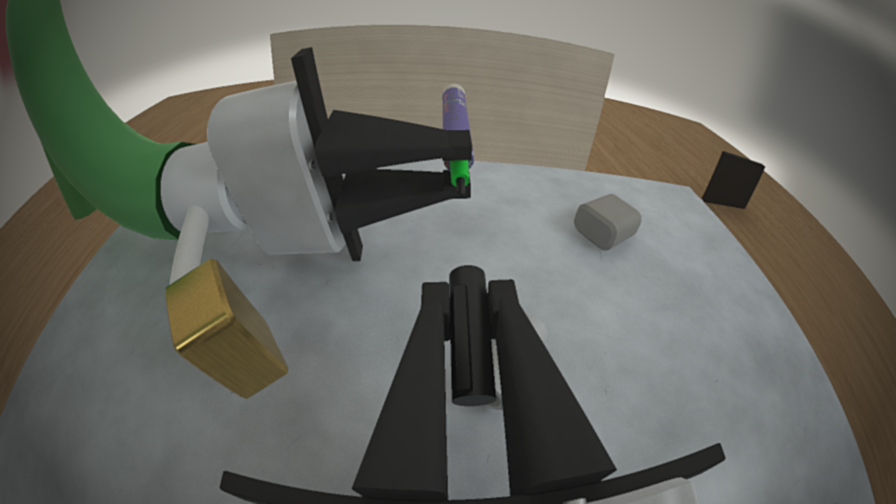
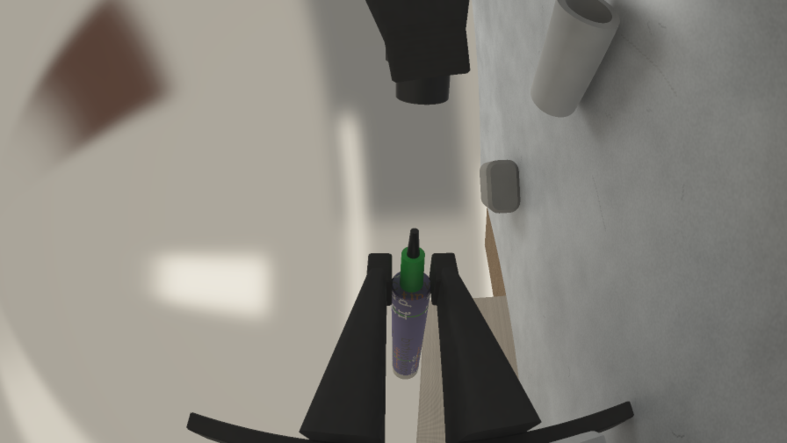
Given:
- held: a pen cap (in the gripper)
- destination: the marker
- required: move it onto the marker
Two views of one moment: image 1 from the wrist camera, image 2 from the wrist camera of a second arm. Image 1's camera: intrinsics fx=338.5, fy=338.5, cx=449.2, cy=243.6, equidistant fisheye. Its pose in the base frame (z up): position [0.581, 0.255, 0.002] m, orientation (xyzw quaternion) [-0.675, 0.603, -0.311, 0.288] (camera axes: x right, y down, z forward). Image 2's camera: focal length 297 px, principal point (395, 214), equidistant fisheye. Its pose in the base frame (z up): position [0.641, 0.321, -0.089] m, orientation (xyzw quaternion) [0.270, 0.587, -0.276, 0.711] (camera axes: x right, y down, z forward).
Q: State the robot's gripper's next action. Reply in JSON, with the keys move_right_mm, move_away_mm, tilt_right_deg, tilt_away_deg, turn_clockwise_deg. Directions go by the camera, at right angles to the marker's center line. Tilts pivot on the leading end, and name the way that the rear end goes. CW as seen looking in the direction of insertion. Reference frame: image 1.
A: {"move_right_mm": 0.0, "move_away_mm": -0.3, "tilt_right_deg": 0, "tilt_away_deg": 0, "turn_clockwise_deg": 0}
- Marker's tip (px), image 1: (461, 195)
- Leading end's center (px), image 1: (467, 275)
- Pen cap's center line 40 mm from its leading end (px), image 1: (473, 379)
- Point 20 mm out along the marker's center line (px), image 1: (463, 226)
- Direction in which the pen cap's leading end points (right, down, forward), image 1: [-0.02, -0.75, 0.66]
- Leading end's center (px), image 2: (422, 97)
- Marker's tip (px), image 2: (414, 230)
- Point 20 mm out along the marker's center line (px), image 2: (417, 179)
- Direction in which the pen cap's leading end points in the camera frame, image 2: [0.00, 0.78, 0.62]
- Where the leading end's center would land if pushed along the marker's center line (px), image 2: (415, 230)
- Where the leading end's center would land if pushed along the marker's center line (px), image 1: (461, 196)
